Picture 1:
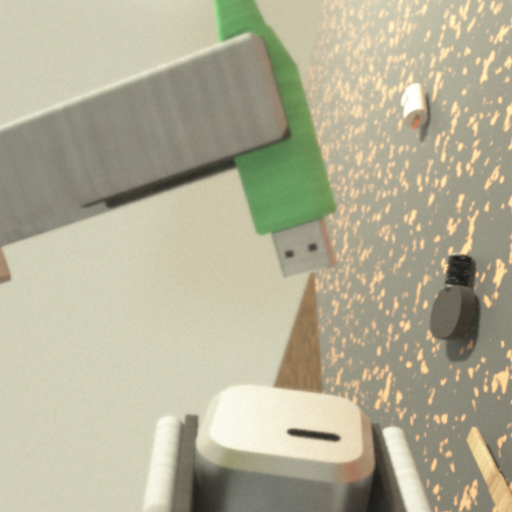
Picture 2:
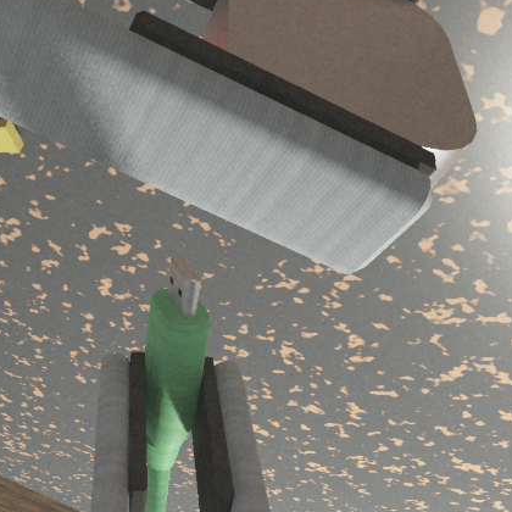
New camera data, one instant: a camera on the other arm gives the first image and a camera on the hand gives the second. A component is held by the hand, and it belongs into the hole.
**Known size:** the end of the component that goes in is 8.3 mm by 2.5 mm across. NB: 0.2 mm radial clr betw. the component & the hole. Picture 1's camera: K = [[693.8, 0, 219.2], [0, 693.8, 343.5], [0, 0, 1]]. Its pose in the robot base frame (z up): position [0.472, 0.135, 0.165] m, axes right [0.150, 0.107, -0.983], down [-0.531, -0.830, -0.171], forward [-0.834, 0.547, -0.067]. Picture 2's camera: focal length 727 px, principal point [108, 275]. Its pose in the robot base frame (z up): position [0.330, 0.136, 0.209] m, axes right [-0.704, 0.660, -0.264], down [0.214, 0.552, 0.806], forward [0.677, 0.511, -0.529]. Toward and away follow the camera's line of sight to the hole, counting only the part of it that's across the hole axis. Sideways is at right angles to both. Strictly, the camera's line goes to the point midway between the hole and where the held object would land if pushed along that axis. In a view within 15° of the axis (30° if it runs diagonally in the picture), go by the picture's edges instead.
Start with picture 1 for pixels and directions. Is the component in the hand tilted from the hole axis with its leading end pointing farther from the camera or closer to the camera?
closer

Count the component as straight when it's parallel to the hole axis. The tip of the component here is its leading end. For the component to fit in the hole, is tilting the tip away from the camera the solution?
Yes

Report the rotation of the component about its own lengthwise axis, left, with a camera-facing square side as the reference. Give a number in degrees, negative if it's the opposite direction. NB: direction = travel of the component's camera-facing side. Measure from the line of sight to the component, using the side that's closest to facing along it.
+21.7

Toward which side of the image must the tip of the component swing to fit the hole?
Left

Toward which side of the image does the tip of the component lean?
Right

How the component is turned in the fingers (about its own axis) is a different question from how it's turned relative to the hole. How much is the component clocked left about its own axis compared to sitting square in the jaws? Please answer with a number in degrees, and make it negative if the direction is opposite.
+17.7

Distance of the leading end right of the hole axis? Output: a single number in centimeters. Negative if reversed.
-0.35

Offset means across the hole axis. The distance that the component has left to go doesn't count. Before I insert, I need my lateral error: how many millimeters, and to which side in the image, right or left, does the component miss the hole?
3.5 mm, left

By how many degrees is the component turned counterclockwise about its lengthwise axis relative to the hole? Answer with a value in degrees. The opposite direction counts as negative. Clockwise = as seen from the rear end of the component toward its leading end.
-17.7
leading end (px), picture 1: [310, 272]
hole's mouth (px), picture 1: [313, 434]
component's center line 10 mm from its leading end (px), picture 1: [291, 204]
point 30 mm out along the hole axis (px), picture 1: [338, 249]
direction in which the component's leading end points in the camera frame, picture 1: [0.29, 0.95, 0.13]
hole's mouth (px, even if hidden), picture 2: [253, 122]
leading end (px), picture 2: [186, 266]
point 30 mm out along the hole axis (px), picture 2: [179, 263]
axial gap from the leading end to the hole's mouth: 2.63 cm
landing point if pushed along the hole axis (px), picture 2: [254, 140]
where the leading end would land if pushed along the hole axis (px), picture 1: [291, 432]

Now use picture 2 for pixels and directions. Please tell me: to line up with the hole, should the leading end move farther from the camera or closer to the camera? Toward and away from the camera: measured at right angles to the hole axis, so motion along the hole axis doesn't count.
farther

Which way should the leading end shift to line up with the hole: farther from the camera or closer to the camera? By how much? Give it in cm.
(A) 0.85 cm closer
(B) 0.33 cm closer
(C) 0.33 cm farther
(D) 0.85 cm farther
C

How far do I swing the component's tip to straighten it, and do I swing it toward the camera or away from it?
18.1°, toward the camera

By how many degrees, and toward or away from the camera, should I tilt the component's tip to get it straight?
18.1 degrees, toward the camera.
